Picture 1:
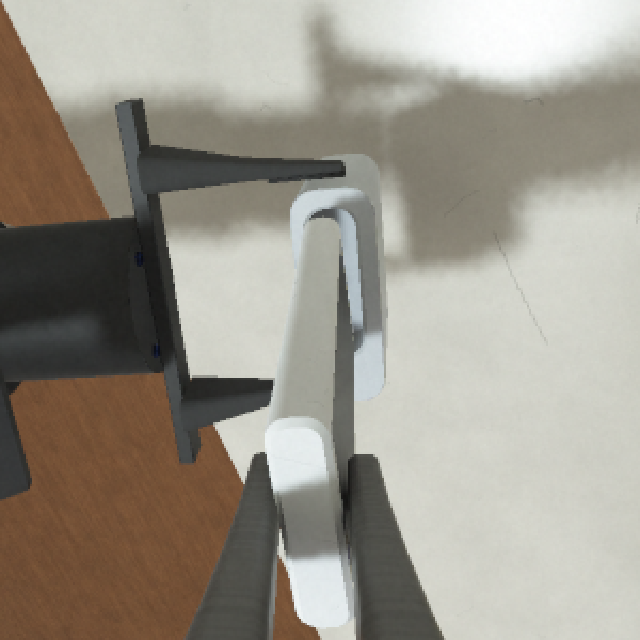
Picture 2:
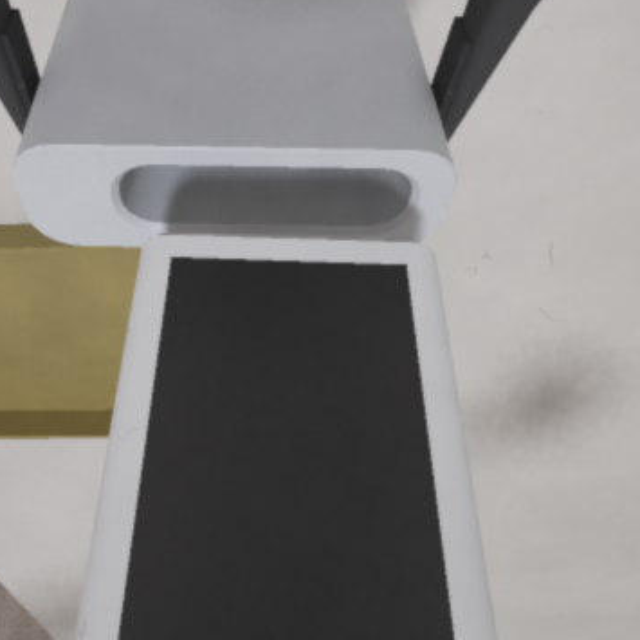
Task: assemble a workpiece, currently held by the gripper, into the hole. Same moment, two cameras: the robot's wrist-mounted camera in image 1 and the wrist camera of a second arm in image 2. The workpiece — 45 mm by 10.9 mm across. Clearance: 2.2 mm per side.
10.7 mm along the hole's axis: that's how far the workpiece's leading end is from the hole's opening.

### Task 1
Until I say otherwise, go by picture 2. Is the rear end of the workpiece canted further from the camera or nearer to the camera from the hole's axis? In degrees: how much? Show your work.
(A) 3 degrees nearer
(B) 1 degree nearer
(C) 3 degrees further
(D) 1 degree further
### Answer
If it were straight, the workpiece would be seen about 55° from end-on
It's seen about 58° from end-on
Its rear end leans 58 - 55 = 3° further from the camera, so its tip points nearer to the camera
=> C
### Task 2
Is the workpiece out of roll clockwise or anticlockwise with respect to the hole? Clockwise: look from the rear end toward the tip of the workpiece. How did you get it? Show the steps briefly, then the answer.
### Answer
Across its tip, its midline runs from (152, 247) to (424, 255)
Matched to the hole, that would run from (151, 244) to (422, 258)
So it's rolled about 2° anticlockwise
=> anticlockwise
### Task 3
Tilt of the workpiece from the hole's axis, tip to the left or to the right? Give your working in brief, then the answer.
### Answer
Tip at (286, 251)
30 mm back along its center line: (284, 450)
If it were straight, that would be at (296, 447)
The difference has a component of 11.6 px to the left
At about 7.9 px/mm, that's 11.6 / 7.9 = 1.5 mm
Its rear end leans asin(1.5 / 30) = 3° that way, so its tip points to the right
=> right
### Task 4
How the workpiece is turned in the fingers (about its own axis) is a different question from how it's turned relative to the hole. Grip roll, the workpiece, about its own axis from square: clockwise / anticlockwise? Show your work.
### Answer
Across its tip, its midline runs from (152, 247) to (424, 255)
Square in the fingers, that would run from (150, 237) to (418, 265)
So it's rolled about 8° anticlockwise
=> anticlockwise
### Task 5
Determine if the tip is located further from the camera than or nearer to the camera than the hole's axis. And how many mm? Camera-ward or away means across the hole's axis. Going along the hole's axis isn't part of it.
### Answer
0.6 mm nearer
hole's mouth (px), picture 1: (335, 285)
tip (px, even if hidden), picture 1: (329, 287)
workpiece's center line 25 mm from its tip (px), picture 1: (327, 320)
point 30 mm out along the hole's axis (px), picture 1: (327, 320)
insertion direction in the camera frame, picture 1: [0.17, -0.39, 0.91]
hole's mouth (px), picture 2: (265, 202)
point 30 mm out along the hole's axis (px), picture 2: (269, 369)
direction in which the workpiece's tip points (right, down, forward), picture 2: [0.06, -0.80, 0.59]
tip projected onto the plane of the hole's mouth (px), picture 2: (283, 199)
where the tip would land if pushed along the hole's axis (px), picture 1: (332, 276)
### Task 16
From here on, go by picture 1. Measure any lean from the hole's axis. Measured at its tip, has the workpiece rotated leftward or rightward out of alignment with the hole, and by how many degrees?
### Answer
Leftward, 4°
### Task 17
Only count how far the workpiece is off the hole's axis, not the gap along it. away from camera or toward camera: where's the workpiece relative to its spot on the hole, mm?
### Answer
toward camera, 2.7 mm
